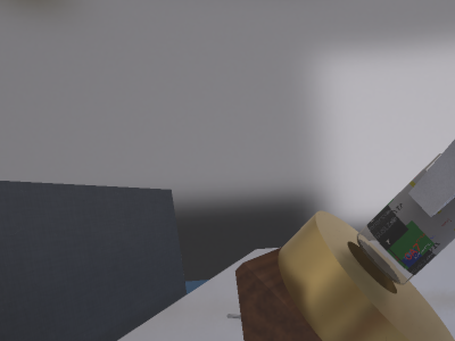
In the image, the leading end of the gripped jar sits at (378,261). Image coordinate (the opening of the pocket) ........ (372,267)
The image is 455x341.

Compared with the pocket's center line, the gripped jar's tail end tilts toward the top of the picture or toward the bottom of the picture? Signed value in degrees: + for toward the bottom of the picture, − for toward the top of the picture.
-0.1

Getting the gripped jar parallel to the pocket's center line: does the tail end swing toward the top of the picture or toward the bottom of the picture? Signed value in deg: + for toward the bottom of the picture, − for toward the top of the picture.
0.1
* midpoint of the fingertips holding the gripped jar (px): (426,212)
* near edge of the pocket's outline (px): (367,272)
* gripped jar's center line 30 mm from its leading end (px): (416,225)
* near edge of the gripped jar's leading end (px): (374,265)
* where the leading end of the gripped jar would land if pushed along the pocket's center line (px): (372,267)
